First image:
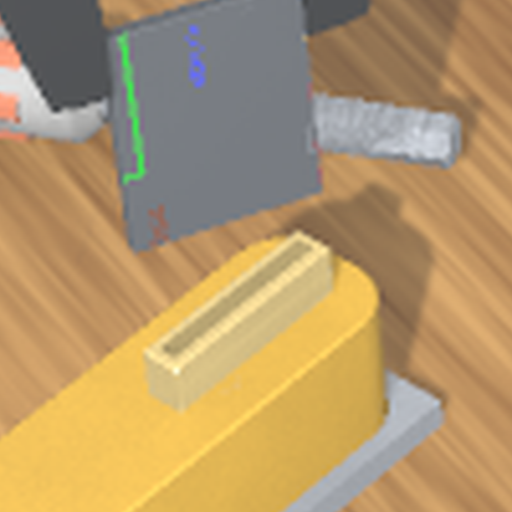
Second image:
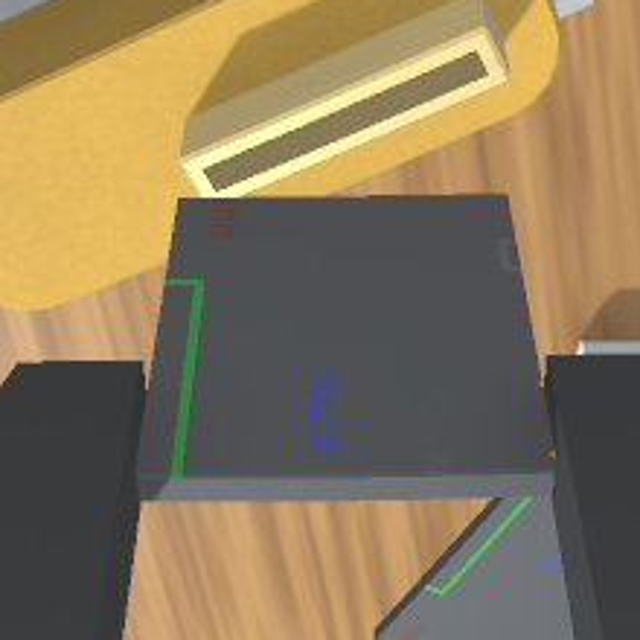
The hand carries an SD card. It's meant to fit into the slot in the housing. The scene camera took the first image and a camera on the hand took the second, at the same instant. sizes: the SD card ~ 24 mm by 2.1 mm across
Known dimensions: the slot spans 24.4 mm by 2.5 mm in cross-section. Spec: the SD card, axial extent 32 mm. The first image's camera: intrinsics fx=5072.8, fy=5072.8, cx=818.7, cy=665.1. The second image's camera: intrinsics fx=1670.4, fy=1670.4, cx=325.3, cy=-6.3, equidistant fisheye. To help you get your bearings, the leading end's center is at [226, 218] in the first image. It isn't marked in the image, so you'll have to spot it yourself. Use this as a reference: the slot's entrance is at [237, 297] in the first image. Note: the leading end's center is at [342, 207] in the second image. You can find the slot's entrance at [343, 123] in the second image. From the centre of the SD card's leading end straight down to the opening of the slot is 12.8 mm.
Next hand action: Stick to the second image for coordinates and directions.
Twist the SD card 25.2 deg counterclockwise, as seen from its tail end. Then push it straight in.
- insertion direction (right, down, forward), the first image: [0.00, 0.68, 0.73]
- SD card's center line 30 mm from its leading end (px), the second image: [346, 467]
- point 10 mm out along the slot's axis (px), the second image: [344, 186]
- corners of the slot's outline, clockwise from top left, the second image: [201, 169], [476, 49], [489, 75], [215, 192]
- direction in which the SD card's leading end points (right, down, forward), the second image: [0.00, -0.39, 0.92]
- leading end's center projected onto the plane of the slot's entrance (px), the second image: [341, 123]
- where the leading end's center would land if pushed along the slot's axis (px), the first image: [235, 298]
